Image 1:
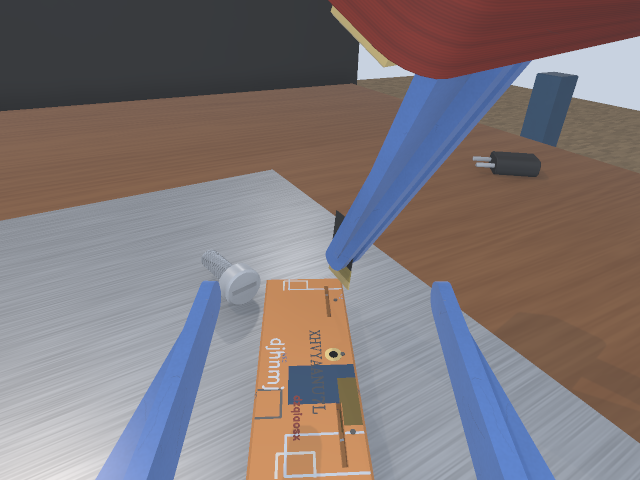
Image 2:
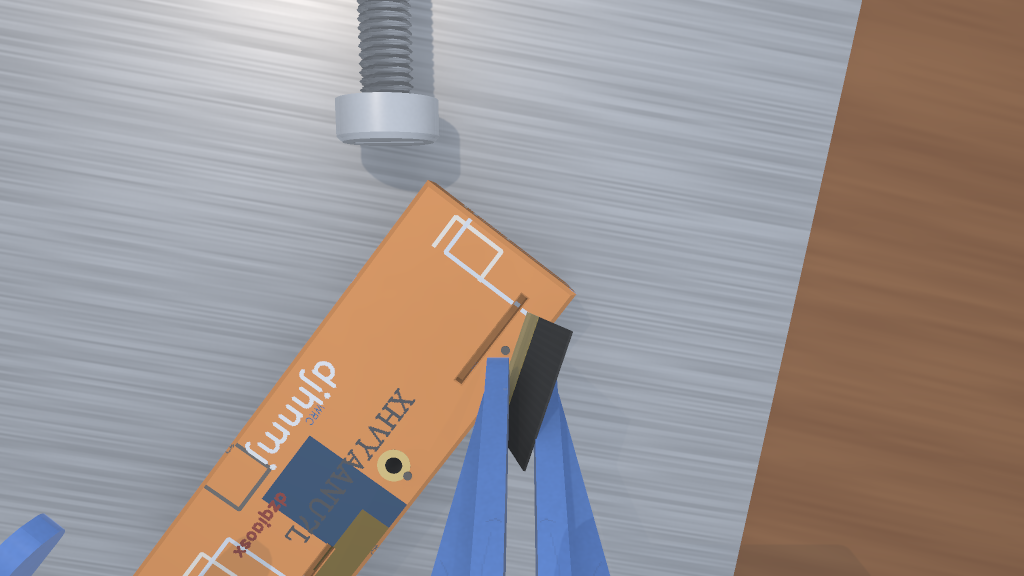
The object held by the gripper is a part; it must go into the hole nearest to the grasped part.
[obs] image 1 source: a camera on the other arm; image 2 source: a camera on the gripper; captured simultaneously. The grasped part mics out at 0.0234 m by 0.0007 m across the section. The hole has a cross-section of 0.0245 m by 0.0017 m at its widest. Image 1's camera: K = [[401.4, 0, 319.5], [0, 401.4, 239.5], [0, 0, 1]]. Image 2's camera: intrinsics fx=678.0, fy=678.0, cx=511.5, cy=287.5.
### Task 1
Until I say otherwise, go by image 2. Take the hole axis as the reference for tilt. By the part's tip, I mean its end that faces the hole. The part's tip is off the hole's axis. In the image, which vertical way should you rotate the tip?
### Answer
Up
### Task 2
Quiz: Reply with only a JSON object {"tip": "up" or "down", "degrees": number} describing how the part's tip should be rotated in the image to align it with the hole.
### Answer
{"tip": "up", "degrees": 3.6}
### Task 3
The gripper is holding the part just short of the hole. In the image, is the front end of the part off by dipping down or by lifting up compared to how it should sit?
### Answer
down
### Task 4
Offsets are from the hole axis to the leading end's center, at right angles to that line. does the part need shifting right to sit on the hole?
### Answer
no
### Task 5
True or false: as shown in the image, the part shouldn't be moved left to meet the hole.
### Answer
False
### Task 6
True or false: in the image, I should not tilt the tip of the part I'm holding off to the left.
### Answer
True
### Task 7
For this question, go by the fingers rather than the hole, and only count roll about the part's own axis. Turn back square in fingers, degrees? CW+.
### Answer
-19.2°
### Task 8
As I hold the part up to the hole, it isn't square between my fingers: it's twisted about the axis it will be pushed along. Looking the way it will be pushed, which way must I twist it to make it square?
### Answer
Counterclockwise
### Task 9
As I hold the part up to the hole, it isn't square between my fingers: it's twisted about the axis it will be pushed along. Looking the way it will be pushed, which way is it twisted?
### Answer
Clockwise
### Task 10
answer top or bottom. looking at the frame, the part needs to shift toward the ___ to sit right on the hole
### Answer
top
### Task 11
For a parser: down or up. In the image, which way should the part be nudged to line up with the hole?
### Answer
up
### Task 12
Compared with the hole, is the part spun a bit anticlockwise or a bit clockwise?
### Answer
anticlockwise
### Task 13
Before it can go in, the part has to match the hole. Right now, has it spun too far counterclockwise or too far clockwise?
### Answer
counterclockwise
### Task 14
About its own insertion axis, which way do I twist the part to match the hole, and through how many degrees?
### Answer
Clockwise, through 17.8 degrees.
